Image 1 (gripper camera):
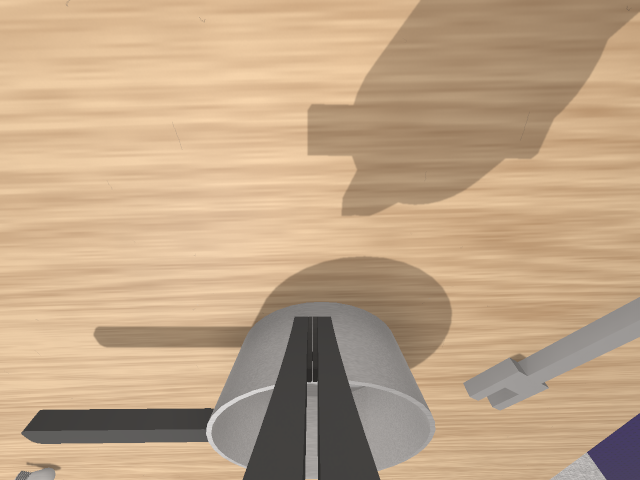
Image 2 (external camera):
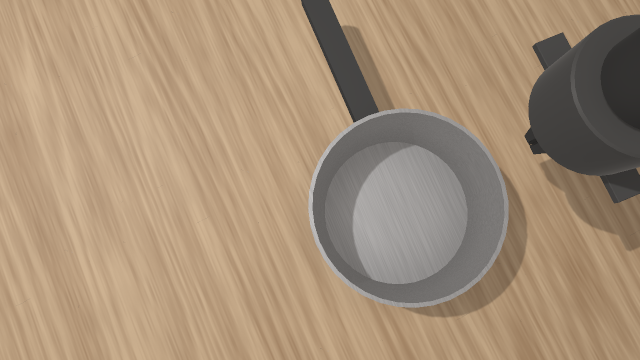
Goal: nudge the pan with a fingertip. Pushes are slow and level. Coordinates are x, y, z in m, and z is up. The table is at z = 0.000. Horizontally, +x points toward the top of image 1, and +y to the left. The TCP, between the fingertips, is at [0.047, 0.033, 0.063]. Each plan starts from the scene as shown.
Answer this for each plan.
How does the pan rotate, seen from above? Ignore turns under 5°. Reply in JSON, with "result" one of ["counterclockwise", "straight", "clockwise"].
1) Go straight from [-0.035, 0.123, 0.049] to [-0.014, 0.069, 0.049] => {"result": "clockwise"}
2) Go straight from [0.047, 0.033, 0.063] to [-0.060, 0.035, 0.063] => {"result": "straight"}
